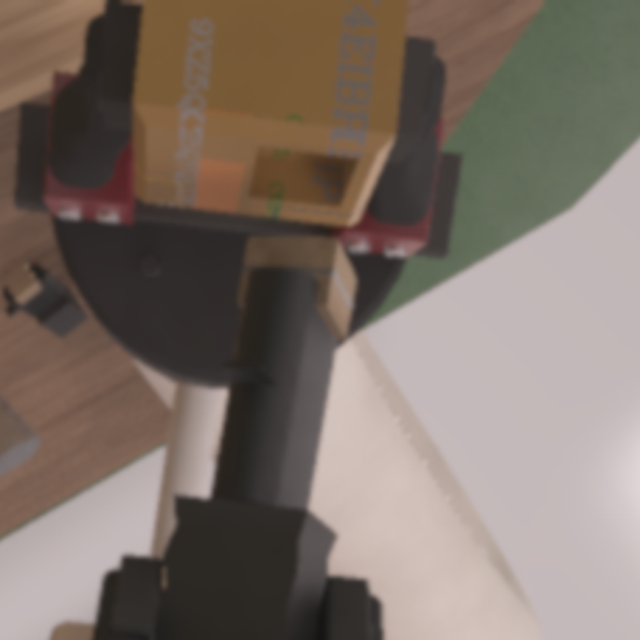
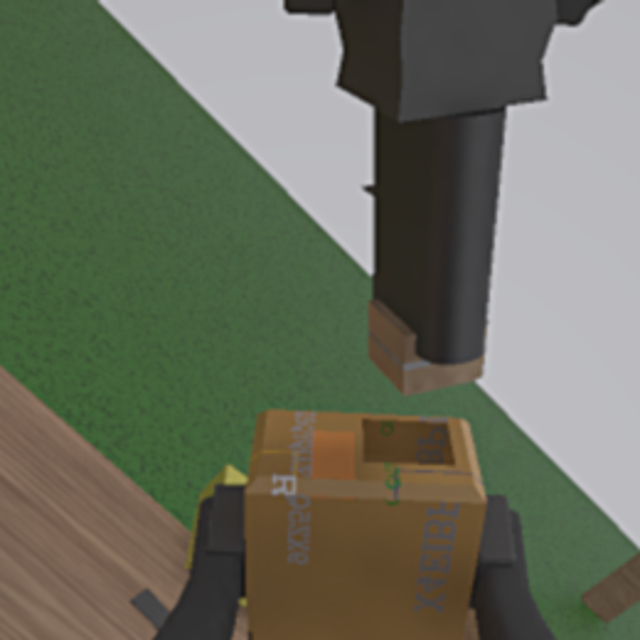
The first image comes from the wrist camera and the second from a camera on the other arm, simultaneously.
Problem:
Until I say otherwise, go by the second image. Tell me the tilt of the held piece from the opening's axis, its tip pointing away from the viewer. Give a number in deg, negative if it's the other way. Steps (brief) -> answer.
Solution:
If it were straight, the held piece would be seen about 66° from end-on
It's seen about 63° from end-on
Its tail end leans 66 - 63 = 3° toward the viewer, so its tip points away from the viewer
Answer: 3
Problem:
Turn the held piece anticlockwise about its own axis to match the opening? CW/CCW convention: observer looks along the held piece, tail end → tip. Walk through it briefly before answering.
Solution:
Across its tip, its midline runs from (386, 377) to (460, 361)
Matched to the opening, that would run from (383, 370) to (464, 368)
So it's rolled about 22° anticlockwise
Answer: no
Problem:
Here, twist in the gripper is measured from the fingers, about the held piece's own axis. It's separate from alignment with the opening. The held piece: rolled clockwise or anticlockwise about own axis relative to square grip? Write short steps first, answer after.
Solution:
Across its tip, its midline runs from (386, 377) to (460, 361)
Square in the fingers, that would run from (383, 371) to (464, 368)
So it's rolled about 20° anticlockwise
Answer: anticlockwise
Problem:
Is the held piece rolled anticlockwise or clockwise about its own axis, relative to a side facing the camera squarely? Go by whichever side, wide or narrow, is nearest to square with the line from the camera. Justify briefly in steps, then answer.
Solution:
Across its tip, its midline runs from (386, 377) to (460, 361)
Square to the camera, that would run from (383, 368) to (465, 370)
So it's rolled about 27° anticlockwise
Answer: anticlockwise
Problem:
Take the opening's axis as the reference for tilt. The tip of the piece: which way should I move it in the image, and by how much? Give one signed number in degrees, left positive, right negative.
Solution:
4°
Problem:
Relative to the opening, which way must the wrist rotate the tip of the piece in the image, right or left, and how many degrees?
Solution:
Left, 4 degrees
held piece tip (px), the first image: (304, 255)
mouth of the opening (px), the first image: (301, 178)
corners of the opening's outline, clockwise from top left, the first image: (258, 146), (359, 158), (340, 207), (247, 197)
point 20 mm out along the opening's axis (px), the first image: (288, 311)
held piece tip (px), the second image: (424, 369)
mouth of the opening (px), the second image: (407, 441)
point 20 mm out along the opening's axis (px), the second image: (420, 322)
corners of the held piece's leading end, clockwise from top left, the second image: (370, 360), (442, 345), (479, 379), (404, 396)
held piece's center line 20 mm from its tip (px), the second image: (430, 240)
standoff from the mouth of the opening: 12.0 mm
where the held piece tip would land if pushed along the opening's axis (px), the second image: (416, 438)
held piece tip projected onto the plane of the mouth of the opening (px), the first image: (312, 175)
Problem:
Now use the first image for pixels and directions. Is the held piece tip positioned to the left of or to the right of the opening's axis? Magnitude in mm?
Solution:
1.6 mm right
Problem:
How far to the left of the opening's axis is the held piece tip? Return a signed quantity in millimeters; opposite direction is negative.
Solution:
-1.6
